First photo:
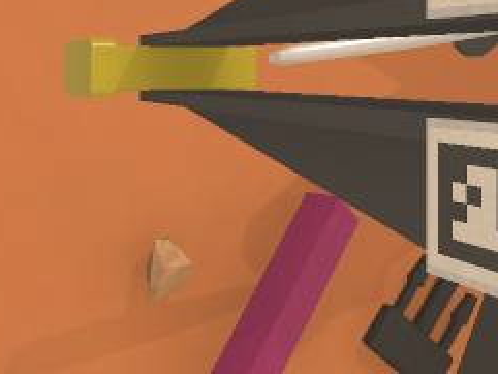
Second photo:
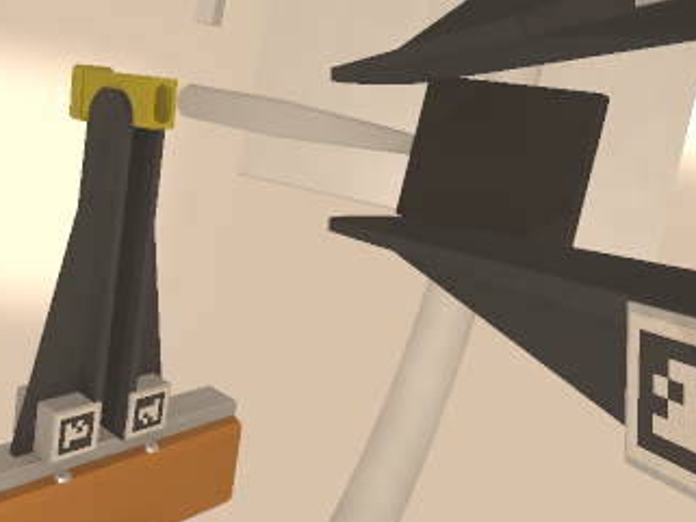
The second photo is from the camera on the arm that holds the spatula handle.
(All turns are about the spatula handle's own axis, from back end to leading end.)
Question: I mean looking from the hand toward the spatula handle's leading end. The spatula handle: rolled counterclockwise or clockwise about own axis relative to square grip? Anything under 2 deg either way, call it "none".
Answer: Clockwise

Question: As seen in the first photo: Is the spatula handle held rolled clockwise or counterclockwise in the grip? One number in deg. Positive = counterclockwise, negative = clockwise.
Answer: 10
